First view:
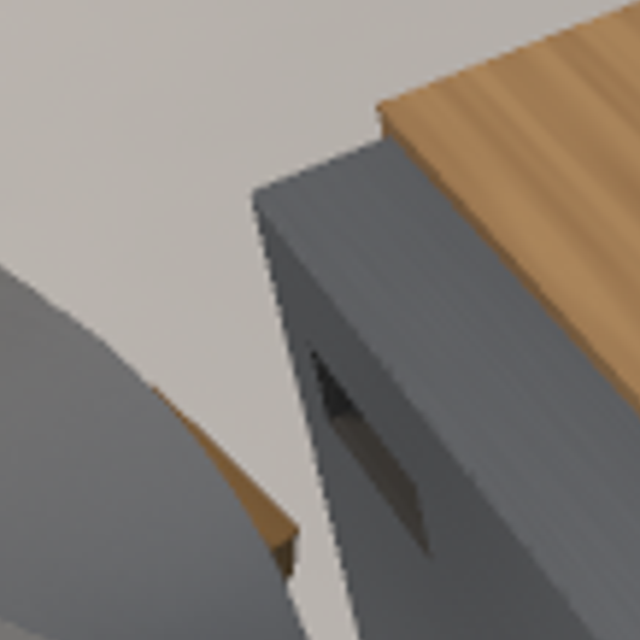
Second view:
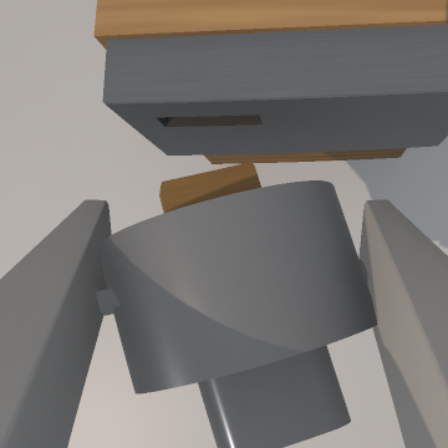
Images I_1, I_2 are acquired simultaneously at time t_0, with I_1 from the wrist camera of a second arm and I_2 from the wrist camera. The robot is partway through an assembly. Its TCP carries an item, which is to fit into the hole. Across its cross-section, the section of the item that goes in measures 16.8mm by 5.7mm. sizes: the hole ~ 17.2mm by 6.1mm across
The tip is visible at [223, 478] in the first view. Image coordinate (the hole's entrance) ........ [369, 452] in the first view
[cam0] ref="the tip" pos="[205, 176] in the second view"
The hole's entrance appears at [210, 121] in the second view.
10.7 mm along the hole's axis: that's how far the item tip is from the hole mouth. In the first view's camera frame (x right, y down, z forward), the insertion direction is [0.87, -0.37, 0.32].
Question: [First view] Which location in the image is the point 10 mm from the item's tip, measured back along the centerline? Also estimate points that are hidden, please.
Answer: [108, 548]
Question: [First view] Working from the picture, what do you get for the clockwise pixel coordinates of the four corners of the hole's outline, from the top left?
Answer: [315, 358], [412, 487], [426, 551], [330, 420]
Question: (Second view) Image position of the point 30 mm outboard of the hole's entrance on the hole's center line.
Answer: [208, 285]
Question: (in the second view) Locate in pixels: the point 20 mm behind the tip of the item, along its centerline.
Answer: [237, 285]
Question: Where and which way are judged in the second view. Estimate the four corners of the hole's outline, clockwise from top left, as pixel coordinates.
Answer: [160, 118], [255, 116], [258, 123], [168, 125]
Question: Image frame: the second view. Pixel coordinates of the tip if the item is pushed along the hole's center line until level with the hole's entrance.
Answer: [206, 117]
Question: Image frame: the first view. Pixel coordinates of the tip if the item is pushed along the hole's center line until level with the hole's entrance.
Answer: [361, 418]
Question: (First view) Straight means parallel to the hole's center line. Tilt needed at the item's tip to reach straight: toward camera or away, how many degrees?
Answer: Toward, 16°
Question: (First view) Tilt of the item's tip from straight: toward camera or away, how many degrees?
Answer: Away, 16°
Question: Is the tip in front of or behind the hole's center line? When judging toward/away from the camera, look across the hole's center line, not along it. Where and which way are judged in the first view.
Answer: in front
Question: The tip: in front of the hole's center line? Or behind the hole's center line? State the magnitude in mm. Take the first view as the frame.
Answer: 1.8 mm in front
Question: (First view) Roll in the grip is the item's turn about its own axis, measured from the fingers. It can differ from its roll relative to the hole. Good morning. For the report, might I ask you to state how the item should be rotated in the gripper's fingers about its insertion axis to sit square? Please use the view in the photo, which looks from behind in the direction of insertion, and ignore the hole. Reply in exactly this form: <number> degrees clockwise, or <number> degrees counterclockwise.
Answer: 9 degrees counterclockwise
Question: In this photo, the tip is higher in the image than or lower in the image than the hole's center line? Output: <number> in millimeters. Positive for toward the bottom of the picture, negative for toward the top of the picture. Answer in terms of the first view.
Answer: -2.5
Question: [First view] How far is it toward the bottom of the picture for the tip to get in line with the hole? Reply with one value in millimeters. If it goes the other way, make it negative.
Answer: 2.5
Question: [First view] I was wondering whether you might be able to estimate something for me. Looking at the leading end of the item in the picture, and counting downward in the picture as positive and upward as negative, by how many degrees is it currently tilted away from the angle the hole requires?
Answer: -8°
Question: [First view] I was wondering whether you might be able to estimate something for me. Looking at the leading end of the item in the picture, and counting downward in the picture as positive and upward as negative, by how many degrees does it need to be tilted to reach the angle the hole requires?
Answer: +8°
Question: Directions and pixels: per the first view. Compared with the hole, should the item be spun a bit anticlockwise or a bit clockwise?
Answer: anticlockwise
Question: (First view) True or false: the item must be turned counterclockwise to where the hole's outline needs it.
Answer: True
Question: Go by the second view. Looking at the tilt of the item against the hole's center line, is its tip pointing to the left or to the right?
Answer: left
